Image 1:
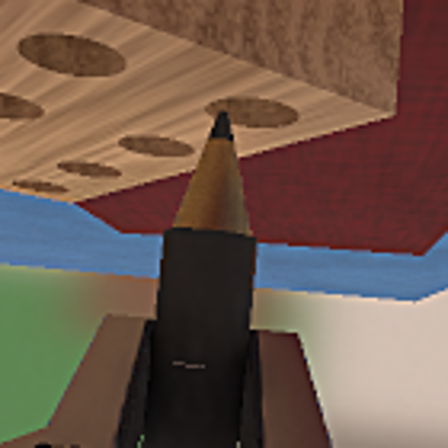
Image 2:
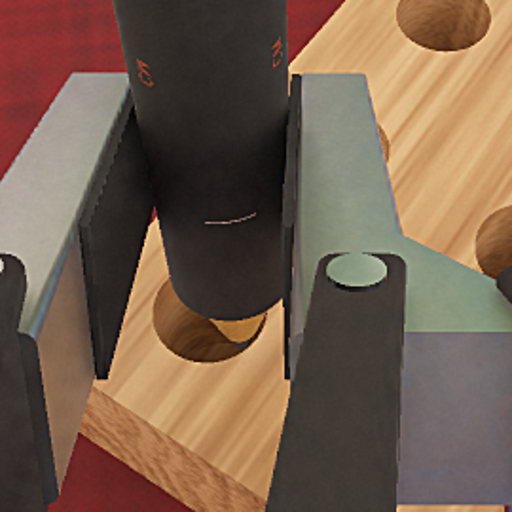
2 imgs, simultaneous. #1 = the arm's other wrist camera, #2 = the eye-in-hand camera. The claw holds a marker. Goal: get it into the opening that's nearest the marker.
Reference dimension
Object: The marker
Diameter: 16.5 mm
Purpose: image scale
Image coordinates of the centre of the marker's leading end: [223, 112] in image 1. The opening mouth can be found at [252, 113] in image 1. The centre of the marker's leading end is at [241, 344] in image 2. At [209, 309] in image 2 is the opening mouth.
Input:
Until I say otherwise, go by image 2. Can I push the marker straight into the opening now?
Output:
Not yet. Swing the marker's rear end 2.0 deg toward the viewer, pivoting on its leading end. Move the marker 3.9 mm to the left and 7.8 mm away from the viewer. Then guide it straight in.
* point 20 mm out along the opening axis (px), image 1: [241, 219]
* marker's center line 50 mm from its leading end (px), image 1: [194, 397]
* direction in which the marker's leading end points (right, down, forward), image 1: [0.10, -0.99, 0.08]
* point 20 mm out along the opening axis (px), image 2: [198, 242]
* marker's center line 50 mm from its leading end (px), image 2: [216, 131]
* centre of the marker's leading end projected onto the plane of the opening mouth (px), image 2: [242, 352]
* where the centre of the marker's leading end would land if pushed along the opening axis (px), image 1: [225, 98]
